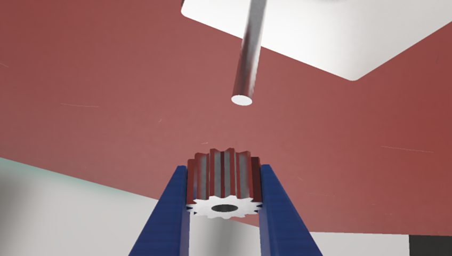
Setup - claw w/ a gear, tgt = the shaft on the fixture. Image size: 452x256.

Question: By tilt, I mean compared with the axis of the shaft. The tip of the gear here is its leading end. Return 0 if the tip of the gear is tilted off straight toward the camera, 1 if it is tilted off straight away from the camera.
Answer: 1

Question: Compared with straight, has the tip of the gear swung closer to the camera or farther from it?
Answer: farther

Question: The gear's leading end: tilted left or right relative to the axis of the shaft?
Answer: Left
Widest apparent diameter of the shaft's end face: 21 px
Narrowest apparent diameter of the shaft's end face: 10 px
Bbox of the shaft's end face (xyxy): [231, 95, 251, 105]
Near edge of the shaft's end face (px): (242, 95)
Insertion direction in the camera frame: [0.17, -0.91, 0.39]
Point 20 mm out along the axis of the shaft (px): (230, 164)
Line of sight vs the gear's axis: 66 degrees
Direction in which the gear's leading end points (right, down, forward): [-0.01, -0.86, 0.51]
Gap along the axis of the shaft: 20 mm
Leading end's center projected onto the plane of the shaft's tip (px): (235, 100)
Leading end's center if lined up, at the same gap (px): (230, 164)
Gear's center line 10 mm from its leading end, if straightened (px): (217, 200)
